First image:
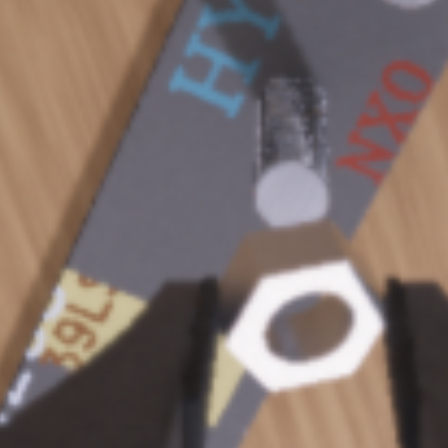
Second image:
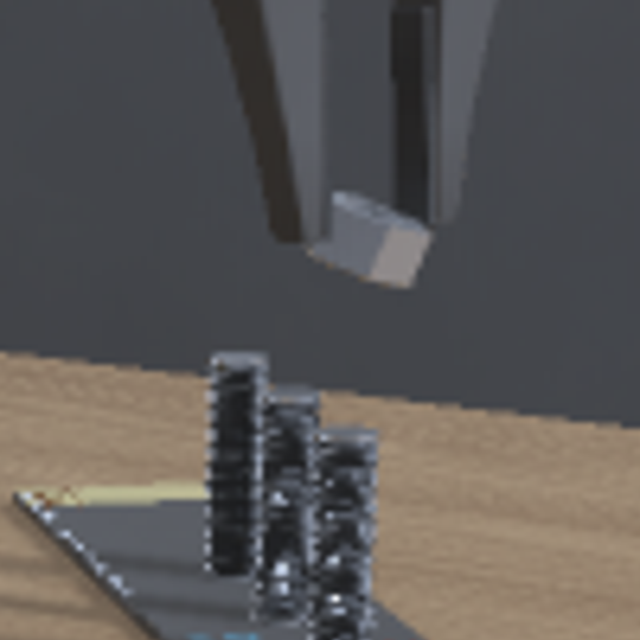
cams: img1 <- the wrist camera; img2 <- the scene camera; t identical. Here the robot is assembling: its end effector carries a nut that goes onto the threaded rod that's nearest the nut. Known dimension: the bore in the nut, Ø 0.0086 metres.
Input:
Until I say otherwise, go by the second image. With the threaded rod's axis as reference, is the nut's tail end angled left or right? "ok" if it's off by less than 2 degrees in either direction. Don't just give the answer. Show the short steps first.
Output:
Leading end at (351, 264)
10 mm back along its center line: (385, 186)
If it were straight, that would be at (354, 180)
The difference has a component of 31.3 px right
At about 8.72 px/mm, that's 31.3 / 8.72 = 3.6 mm
Its tail end leans asin(3.6 / 10) = 21° that way, so its leading end points left
So: right
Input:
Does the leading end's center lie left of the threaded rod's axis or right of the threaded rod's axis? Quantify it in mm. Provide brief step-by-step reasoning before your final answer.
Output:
Leading end at (351, 264), threaded rod at (346, 431)
Gap along the axis ≈ 20.0 mm
Pushed straight on, it lands at (345, 431)
Its miss has a component of 1.5 px left
Scale that way ≈ 8.57 px/mm
Offset = 1.5 / 8.57 = 0.2 mm
So: left, 0.2 mm
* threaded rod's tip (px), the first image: (291, 197)
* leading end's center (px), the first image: (289, 279)
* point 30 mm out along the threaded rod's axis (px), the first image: (288, 333)
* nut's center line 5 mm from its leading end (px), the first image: (304, 314)
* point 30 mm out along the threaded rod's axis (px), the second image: (356, 180)
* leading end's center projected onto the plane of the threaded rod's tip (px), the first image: (291, 194)
